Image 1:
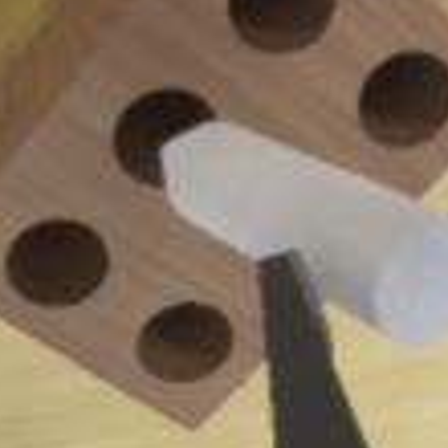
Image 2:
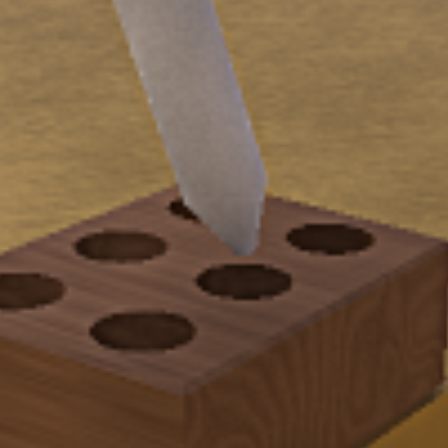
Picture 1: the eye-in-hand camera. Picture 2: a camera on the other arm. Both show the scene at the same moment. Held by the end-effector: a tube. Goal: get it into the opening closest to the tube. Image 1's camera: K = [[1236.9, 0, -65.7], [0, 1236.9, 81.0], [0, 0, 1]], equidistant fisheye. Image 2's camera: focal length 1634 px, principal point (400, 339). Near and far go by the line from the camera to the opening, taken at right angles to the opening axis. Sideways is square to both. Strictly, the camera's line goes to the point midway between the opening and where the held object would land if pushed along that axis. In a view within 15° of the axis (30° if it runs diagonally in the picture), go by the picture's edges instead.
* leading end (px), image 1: (172, 153)
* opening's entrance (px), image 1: (167, 138)
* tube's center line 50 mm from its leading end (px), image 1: (360, 247)
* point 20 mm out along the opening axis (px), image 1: (188, 201)
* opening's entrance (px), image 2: (244, 281)
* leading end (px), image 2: (245, 249)
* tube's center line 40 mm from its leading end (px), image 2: (177, 45)
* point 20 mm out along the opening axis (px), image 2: (245, 171)
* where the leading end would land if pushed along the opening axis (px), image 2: (245, 282)
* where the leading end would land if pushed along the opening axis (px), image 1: (166, 135)

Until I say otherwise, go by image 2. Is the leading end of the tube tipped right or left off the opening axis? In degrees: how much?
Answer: right, 16°

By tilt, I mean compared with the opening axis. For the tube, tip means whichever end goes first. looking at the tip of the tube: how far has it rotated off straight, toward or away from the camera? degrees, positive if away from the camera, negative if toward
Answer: +13°

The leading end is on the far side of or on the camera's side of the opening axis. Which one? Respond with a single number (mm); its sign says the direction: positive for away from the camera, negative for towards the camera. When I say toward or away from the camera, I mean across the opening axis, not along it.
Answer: -0.5
